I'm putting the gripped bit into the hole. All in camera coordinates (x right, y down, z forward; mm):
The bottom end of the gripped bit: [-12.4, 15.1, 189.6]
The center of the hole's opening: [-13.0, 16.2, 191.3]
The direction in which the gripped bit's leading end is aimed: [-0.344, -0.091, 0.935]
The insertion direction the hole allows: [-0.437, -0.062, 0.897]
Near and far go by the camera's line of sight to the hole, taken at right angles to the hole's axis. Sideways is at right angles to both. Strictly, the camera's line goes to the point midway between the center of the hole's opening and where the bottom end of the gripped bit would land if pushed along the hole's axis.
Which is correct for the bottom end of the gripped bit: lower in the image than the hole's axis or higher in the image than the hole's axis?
higher
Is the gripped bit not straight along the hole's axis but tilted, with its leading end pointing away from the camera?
yes
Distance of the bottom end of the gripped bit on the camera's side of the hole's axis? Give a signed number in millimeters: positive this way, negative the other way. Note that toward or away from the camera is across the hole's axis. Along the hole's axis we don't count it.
0.6
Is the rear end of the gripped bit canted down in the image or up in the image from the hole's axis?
down
